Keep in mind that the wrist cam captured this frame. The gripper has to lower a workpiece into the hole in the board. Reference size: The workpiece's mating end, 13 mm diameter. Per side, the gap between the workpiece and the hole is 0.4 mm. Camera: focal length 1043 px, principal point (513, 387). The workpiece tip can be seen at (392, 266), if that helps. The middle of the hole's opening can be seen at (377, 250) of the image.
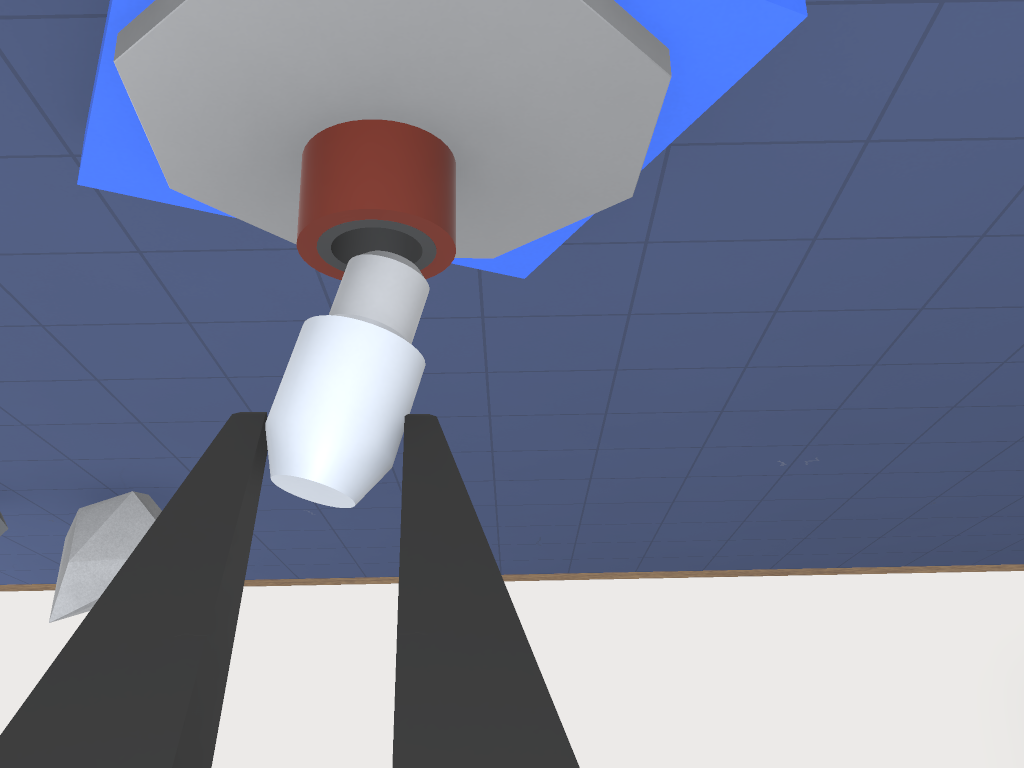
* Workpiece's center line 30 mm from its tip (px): (329, 445)
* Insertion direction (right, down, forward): [-0.02, -0.93, 0.36]
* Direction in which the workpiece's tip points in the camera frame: [0.26, -0.89, 0.37]
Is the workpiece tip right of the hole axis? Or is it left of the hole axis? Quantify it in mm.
Right, 2.4 mm
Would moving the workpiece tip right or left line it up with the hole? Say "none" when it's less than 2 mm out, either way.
Left
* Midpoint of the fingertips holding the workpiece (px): (336, 426)
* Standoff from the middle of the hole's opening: 1.4 mm
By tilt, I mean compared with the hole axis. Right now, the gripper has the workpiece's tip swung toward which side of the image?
Right
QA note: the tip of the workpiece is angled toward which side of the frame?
Right
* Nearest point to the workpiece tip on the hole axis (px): (376, 258)
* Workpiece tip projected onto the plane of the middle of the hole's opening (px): (392, 258)
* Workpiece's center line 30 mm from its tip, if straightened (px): (387, 453)
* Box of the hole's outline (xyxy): [331, 227, 422, 271]
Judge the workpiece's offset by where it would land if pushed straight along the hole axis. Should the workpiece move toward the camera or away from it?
toward
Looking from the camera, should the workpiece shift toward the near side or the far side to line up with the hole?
Near side
